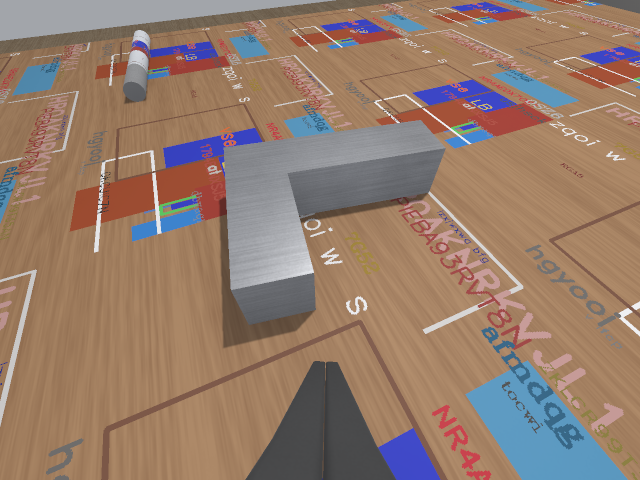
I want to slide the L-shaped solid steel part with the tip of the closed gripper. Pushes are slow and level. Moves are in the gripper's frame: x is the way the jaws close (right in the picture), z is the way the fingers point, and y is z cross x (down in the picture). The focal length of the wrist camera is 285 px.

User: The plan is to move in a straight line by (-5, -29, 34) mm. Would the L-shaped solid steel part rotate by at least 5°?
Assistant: No.

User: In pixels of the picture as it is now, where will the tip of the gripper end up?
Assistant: (316, 270)

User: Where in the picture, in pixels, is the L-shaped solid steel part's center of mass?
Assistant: (314, 192)

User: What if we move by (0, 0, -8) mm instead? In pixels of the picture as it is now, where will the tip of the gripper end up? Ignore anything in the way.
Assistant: (324, 391)

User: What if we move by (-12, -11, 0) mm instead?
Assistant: (292, 348)

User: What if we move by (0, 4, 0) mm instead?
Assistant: (325, 385)

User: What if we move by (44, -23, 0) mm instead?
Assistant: (457, 321)

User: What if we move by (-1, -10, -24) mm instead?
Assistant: (321, 402)

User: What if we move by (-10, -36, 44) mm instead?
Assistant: (308, 249)
